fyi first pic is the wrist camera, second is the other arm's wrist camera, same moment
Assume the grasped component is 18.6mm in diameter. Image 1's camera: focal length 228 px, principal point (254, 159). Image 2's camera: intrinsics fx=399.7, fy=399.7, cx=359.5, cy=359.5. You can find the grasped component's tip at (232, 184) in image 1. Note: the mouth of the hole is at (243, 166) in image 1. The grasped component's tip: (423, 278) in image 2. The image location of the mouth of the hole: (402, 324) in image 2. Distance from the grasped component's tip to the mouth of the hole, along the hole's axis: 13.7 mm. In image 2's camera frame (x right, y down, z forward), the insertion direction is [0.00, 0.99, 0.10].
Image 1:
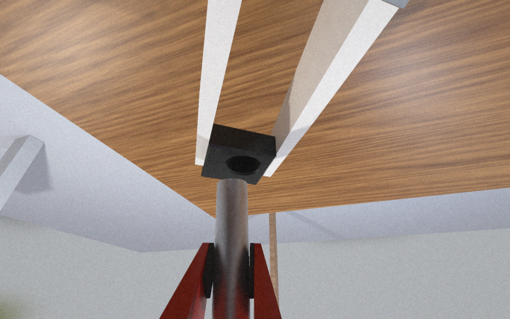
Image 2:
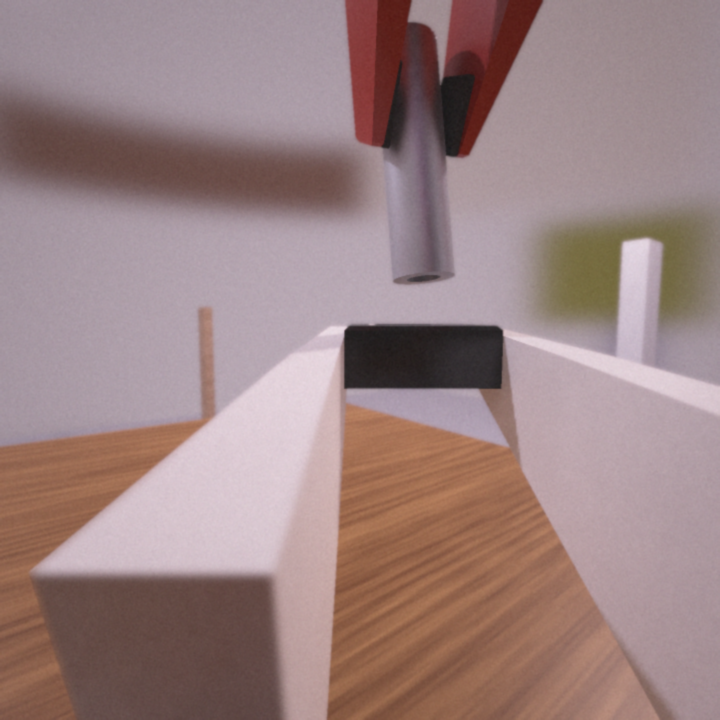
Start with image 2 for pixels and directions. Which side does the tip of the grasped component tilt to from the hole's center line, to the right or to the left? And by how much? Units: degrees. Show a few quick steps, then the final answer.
Tip at (423, 278)
50 mm back along its center line: (410, 112)
If it were straight, that would be at (426, 102)
The difference has a component of 15.5 px to the left
At about 3.45 px/mm, that's 15.5 / 3.45 = 4.5 mm
Its back end leans asin(4.5 / 50) = 5° that way, so its tip points to the right
Answer: Right, 5°

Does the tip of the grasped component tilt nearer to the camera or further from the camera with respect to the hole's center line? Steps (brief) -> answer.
Tip at (423, 278)
50 mm back along its center line: (410, 112)
If it were straight, that would be at (426, 102)
The difference has a component of 7.6 px further from the camera
At about 1.78 px/mm, that's 7.6 / 1.78 = 4.3 mm
Its back end leans asin(4.3 / 50) = 5° that way, so its tip points nearer to the camera
Answer: Nearer

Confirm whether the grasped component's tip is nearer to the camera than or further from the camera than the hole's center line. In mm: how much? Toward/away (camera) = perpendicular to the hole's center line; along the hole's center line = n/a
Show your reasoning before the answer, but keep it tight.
Image 2: tip at (423, 278), hole at (402, 324)
Image 1: tip at (232, 184), hole at (243, 166)
Let g be the gap along the axis, d the offset away from image 2's camera, and s the offset to the right in image 2
s ≈ 6.2 mm
In image 2 it looks 13.7 mm out along the axis: 1.0 g + 0.01 d = 13.7
In image 1 it looks 11.2 mm out along the axis: 0.85 g + 0.49 d - 0.19 s = 11.2
Solving: g = 13.7 mm, d = 1.5 mm
Answer: Further, 1.5 mm

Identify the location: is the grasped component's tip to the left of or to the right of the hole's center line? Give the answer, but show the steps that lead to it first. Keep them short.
Tip at (423, 278), hole at (402, 324)
Gap along the axis ≈ 13.7 mm
Pushed straight in, it lands at (422, 324)
Its miss has a component of 20.5 px to the right
Scale that way ≈ 3.33 px/mm
Offset = 20.5 / 3.33 = 6.2 mm
Answer: Right
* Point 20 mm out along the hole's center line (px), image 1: (242, 194)
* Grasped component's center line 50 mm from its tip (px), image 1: (231, 274)
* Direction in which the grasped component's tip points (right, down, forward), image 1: [-0.04, -0.89, 0.46]
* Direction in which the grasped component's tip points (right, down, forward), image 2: [0.08, 1.00, 0.00]
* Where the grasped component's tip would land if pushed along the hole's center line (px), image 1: (233, 165)
